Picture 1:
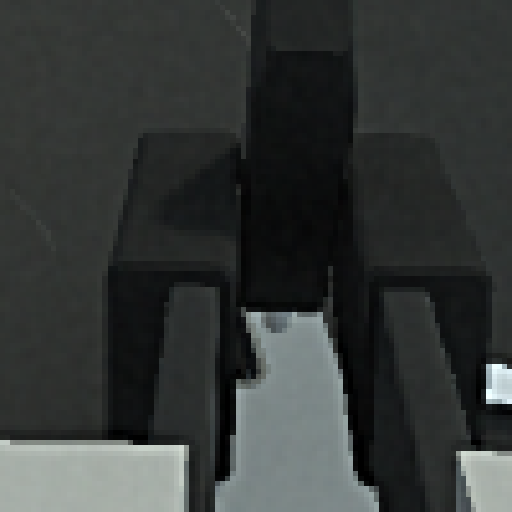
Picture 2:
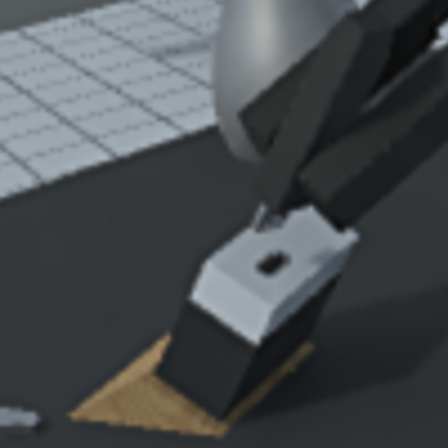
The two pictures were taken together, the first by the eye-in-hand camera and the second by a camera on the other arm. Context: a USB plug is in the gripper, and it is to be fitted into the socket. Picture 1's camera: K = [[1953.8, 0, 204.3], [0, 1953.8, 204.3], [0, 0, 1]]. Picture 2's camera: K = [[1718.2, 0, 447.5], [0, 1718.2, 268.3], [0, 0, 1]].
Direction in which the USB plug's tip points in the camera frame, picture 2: [-0.43, 0.75, 0.51]
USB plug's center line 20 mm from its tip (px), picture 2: (307, 145)
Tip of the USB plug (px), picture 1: (277, 294)
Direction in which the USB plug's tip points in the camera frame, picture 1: [-0.02, 0.48, 0.88]
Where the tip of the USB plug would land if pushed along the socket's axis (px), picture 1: (275, 329)

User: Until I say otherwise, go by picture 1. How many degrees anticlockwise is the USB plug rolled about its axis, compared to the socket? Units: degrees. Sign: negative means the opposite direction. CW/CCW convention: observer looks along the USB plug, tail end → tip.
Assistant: -16
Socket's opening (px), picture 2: (273, 263)
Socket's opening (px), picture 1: (236, 343)
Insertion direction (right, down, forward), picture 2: [-0.40, 0.71, 0.58]
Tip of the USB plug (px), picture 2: (267, 227)

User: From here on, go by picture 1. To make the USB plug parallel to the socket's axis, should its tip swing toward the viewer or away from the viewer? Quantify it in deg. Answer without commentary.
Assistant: 4 deg toward

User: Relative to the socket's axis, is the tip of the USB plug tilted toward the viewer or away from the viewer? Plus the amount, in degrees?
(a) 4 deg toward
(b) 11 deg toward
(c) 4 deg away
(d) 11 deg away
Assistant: c
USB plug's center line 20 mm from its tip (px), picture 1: (289, 191)
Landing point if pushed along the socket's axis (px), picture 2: (255, 252)
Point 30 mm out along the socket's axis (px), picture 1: (240, 168)

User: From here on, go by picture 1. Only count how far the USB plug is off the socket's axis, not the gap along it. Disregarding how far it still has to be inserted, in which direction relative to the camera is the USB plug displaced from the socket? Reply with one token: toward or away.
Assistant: away

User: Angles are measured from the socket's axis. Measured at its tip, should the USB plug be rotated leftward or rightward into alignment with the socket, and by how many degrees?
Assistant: Rightward, 2°
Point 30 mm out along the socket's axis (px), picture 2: (329, 146)
